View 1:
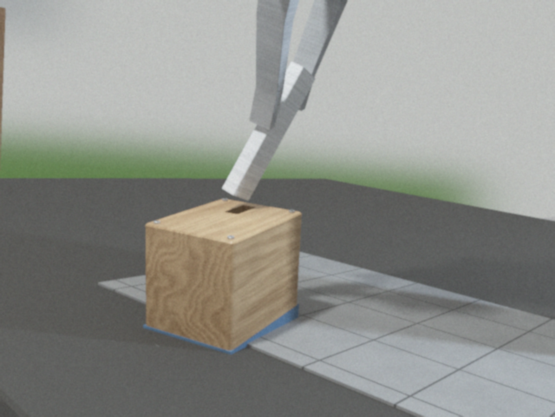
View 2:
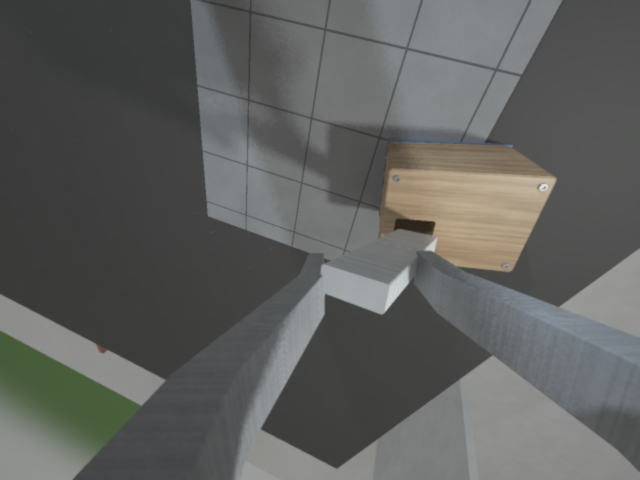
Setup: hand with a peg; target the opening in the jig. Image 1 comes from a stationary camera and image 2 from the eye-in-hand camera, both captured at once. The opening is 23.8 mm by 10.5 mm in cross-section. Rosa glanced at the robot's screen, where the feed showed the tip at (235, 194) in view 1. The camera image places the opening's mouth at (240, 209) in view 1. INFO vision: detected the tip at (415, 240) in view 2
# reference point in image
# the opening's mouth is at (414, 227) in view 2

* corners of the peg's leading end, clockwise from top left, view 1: (221, 188), (237, 194), (248, 200), (233, 195)
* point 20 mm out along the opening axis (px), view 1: (241, 179)
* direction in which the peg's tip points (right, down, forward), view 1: [-0.48, 0.87, 0.08]
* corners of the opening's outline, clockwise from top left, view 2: (395, 218), (436, 221), (432, 236), (393, 232)
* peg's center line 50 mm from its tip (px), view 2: (390, 259)
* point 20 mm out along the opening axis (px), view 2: (416, 244)
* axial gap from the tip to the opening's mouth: 9.6 mm
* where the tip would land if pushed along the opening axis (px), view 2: (414, 232)
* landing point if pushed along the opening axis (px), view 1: (235, 208)
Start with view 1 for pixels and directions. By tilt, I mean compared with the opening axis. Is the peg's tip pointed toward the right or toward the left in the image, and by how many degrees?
Toward the left, 27°
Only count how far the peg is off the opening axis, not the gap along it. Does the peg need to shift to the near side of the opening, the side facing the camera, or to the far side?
near
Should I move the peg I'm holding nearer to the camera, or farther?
I should move it nearer.
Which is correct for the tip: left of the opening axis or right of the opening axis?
left
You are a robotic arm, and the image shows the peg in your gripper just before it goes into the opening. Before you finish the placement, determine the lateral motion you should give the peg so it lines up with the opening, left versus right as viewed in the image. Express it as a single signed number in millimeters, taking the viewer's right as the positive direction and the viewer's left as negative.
+3.5 mm
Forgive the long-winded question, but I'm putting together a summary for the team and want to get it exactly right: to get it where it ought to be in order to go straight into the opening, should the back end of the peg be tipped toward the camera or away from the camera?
Toward
